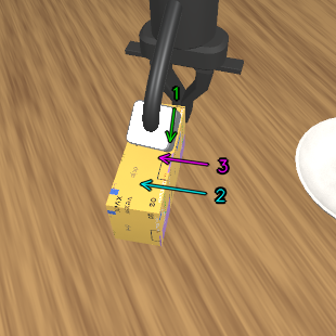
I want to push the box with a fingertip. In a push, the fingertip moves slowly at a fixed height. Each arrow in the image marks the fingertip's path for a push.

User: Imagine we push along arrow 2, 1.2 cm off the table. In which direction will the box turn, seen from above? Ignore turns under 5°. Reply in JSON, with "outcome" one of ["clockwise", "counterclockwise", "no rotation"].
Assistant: {"outcome": "clockwise"}
